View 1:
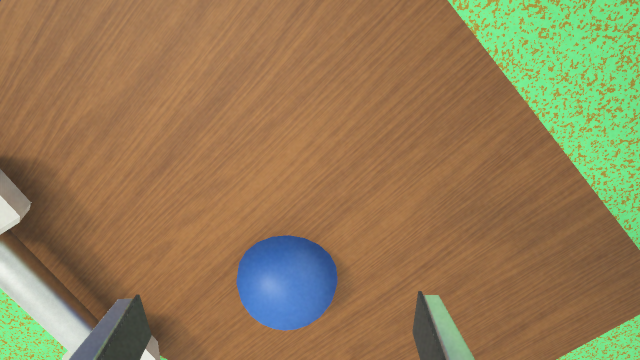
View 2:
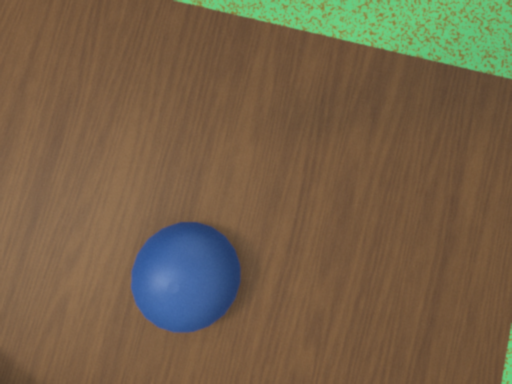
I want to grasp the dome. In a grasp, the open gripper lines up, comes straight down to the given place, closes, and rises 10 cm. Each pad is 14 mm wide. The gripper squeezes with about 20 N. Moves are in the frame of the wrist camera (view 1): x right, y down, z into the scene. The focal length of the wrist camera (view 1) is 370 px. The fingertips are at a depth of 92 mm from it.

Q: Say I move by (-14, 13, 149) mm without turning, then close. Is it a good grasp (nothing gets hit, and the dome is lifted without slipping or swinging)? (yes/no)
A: no
